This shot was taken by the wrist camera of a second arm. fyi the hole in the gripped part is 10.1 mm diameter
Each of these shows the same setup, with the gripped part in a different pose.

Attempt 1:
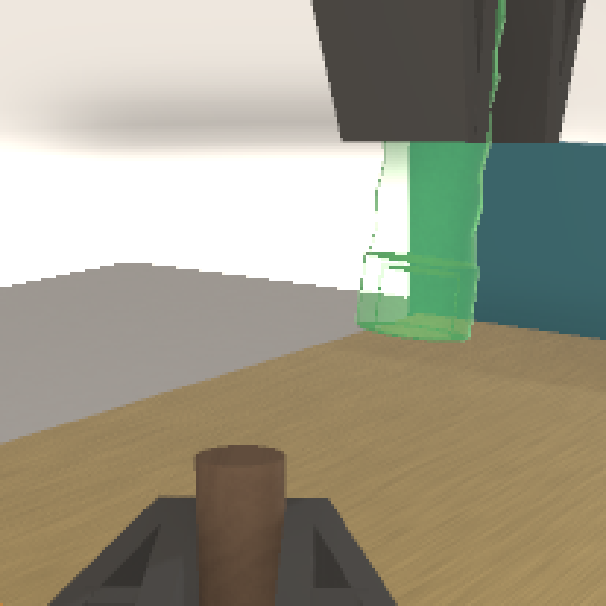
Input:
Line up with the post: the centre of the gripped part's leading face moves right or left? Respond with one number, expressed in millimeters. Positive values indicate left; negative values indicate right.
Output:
20.2
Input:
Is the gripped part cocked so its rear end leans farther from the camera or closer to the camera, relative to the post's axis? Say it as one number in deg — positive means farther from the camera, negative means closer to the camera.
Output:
1
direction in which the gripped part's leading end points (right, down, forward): [-0.11, 0.98, 0.15]

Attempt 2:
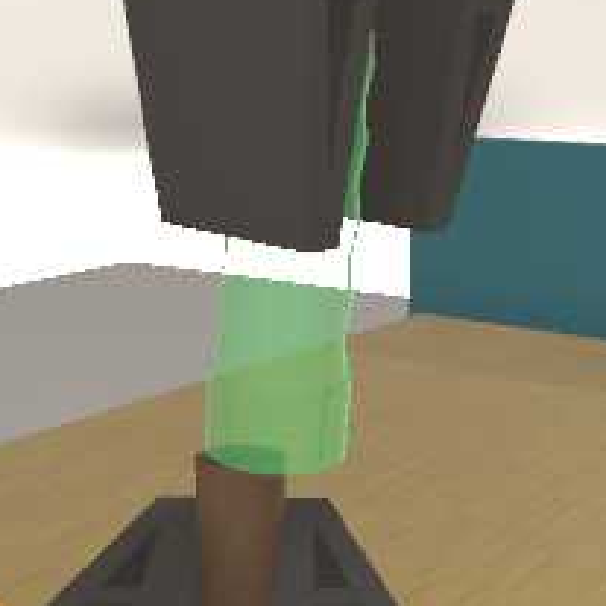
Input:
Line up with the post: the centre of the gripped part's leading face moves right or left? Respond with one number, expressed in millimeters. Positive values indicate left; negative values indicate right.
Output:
3.7
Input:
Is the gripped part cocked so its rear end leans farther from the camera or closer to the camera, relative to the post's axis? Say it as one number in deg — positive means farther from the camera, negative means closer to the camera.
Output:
-6
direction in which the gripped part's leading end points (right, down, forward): [-0.08, 0.96, 0.26]

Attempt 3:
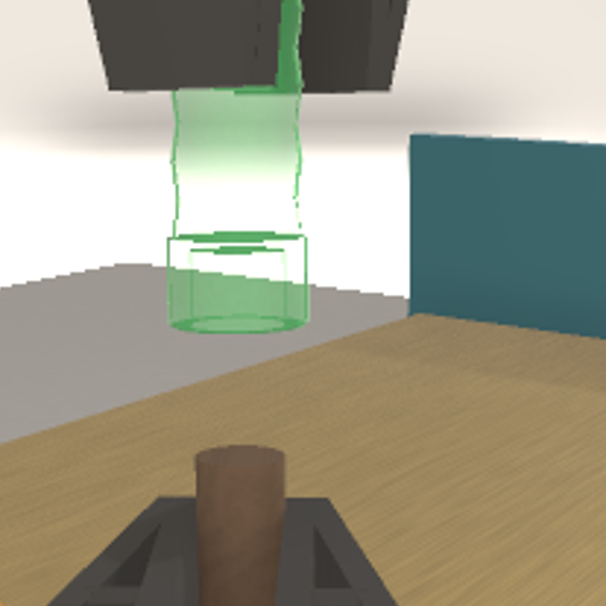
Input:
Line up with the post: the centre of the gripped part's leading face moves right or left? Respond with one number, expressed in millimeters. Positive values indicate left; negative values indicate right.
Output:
0.0
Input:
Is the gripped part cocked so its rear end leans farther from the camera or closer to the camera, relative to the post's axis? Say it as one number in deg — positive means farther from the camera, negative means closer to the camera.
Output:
0
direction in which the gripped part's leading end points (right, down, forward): [0.00, 0.99, 0.17]

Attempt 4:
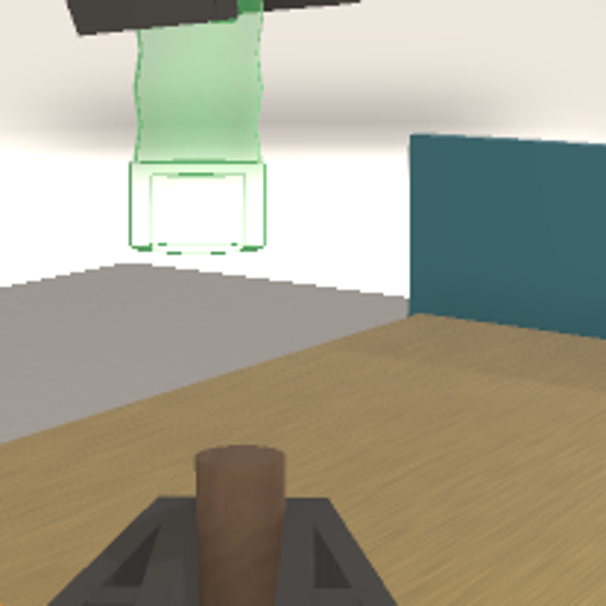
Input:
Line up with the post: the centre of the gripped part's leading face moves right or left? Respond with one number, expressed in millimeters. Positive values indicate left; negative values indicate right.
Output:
-4.2
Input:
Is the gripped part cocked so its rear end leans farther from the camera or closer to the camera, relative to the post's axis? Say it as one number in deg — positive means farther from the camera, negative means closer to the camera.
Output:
-1
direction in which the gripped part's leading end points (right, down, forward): [-0.01, 0.98, 0.18]

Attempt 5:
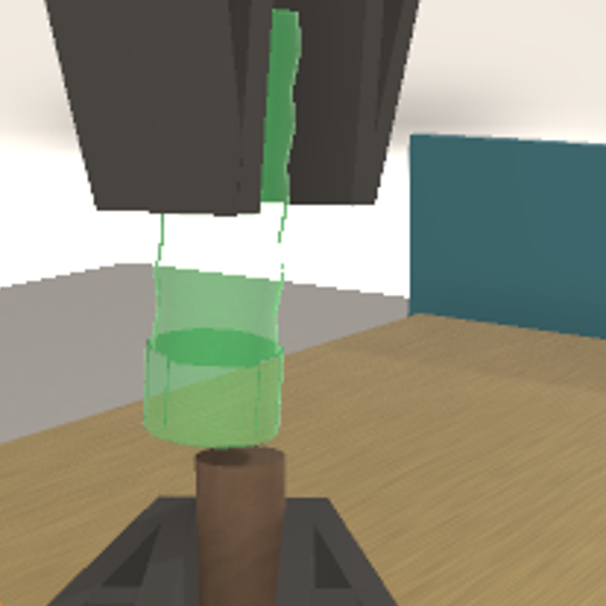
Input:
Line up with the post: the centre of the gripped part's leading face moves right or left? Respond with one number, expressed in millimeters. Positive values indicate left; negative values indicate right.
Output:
-3.1
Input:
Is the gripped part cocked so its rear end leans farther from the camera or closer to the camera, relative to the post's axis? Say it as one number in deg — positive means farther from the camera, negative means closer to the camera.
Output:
-5
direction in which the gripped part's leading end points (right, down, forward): [-0.08, 0.97, 0.24]

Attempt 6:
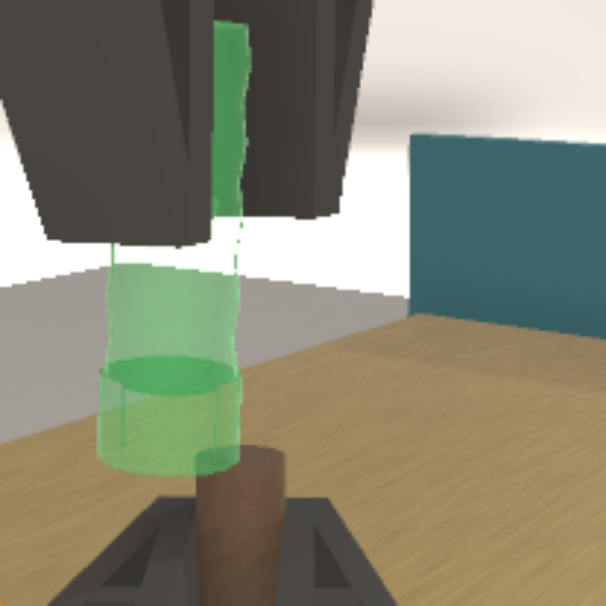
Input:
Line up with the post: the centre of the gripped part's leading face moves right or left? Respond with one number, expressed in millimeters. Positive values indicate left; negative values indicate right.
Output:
-7.6
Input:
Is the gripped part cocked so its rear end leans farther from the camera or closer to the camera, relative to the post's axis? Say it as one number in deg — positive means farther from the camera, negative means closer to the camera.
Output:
-2
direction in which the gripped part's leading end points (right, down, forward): [-0.06, 0.98, 0.20]

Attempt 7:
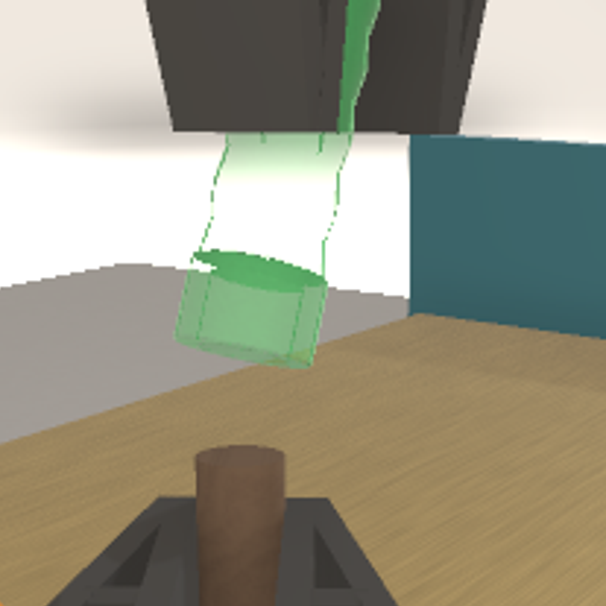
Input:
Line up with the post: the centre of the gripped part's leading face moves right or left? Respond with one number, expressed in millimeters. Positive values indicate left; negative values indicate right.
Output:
0.4
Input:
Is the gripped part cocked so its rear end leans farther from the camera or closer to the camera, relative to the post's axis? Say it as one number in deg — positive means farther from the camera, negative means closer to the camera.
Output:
15
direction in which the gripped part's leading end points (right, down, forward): [-0.19, 0.97, -0.11]
